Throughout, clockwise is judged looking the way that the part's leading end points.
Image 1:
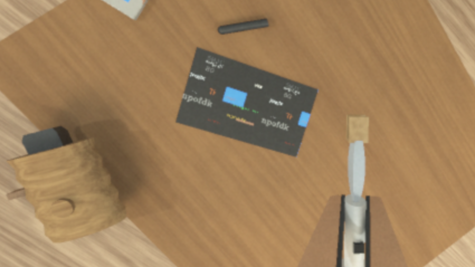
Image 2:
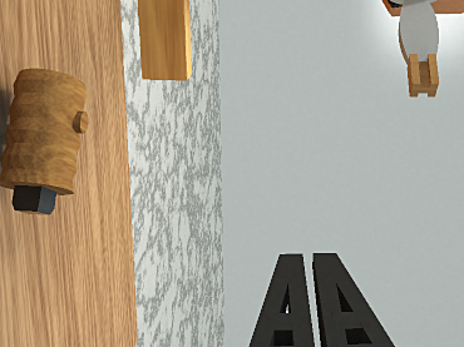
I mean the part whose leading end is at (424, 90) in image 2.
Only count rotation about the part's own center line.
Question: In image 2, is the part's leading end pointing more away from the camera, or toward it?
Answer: toward

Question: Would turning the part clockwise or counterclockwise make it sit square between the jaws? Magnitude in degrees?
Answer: counterclockwise, 12°
